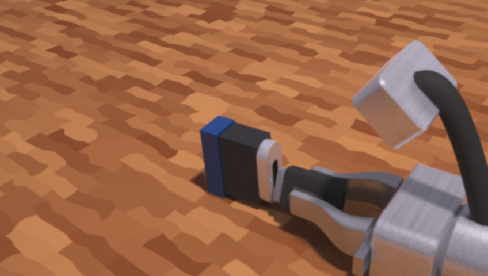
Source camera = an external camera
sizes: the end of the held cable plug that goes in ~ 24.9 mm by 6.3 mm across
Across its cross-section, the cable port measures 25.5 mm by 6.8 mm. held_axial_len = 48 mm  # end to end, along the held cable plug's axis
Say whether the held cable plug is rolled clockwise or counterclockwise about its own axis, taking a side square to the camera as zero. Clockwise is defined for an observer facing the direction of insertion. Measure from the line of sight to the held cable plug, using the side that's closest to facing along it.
counterclockwise
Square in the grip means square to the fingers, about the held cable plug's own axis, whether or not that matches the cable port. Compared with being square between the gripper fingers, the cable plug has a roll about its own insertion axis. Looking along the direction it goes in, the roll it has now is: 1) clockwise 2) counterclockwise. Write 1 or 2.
1
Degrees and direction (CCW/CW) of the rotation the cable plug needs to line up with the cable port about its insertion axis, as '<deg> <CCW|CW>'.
25 CCW
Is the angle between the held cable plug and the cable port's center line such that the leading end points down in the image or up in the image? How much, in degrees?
down, 1°
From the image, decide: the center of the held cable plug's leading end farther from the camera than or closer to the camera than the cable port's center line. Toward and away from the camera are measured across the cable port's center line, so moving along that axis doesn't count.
closer
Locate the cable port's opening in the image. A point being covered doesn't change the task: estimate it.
[275, 175]
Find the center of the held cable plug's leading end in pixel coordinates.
[277, 183]
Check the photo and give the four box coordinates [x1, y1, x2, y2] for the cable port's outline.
[272, 159, 278, 191]
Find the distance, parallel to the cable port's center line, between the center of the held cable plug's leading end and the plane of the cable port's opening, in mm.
4.6 mm
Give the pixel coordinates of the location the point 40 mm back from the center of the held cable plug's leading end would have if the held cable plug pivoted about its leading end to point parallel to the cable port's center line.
[330, 202]
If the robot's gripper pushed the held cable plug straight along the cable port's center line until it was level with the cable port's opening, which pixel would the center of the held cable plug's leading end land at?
[271, 181]
